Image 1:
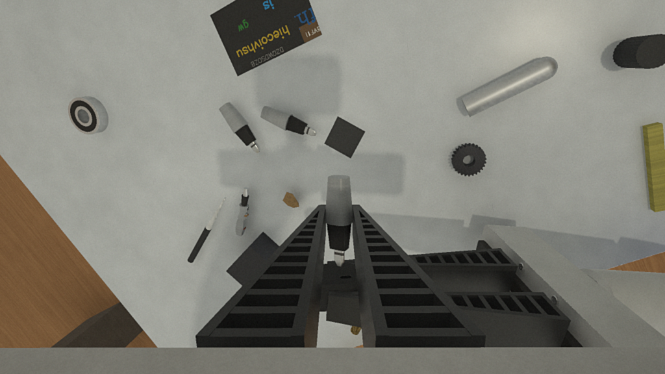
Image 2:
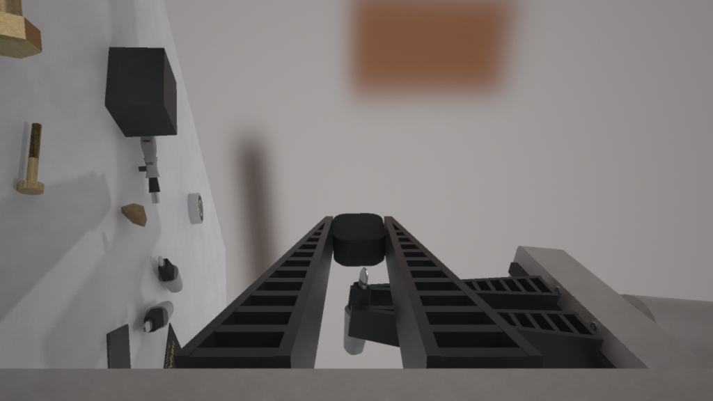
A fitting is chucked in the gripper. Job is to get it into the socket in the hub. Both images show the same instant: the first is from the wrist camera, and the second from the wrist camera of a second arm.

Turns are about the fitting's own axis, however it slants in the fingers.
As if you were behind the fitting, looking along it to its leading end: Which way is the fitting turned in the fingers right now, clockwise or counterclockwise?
Clockwise
